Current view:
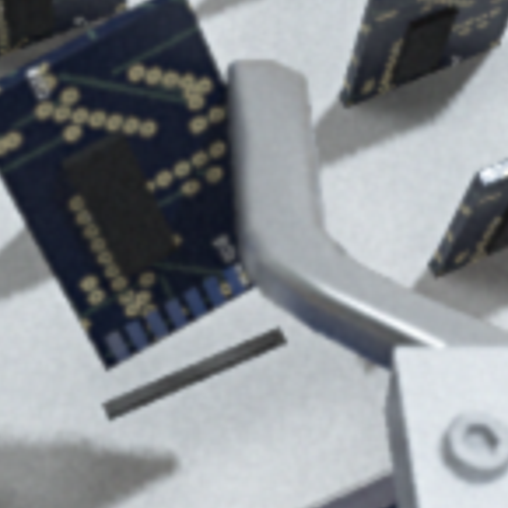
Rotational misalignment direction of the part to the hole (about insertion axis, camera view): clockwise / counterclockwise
counterclockwise
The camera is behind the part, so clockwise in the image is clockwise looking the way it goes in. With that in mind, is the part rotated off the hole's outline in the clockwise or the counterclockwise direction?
It's rotated off in the counterclockwise direction.
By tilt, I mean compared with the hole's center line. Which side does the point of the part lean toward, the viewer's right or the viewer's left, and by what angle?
The viewer's right, 20°
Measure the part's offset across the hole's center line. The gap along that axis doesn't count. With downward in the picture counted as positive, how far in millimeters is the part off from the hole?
+1.9 mm
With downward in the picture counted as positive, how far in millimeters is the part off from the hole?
+1.9 mm
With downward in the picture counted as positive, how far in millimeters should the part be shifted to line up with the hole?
-1.9 mm
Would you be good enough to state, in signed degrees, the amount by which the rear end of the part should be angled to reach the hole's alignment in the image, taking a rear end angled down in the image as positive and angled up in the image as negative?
+23°
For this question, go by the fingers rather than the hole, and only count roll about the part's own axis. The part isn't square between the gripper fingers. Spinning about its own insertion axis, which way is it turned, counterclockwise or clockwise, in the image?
counterclockwise
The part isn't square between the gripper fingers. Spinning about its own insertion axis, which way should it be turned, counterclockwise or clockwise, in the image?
clockwise
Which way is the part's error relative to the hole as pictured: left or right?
Left
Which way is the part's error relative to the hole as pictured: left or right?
Left
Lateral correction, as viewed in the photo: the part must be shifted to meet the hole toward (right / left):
Right
